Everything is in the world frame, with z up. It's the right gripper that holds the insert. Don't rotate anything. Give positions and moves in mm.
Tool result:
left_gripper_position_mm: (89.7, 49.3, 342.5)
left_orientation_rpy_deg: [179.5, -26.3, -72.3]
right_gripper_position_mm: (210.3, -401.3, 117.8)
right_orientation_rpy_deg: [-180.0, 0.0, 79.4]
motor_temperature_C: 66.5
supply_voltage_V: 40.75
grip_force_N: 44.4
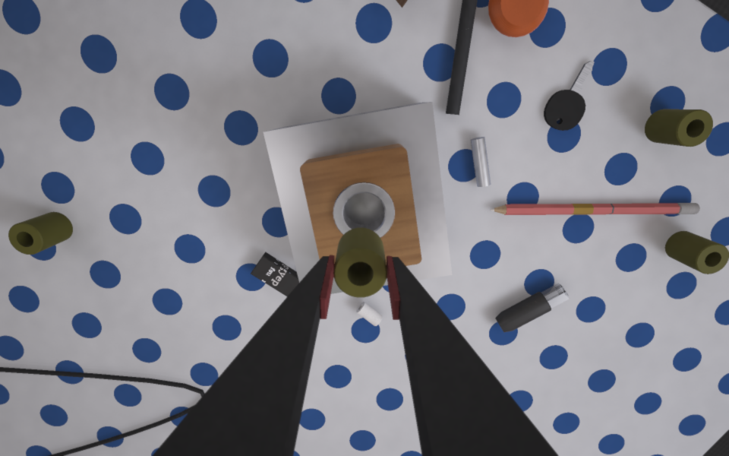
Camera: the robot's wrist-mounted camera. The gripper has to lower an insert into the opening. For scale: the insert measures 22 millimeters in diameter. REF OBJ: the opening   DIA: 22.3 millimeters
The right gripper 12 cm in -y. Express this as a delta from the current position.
(0.0, -120.0, 0.0)
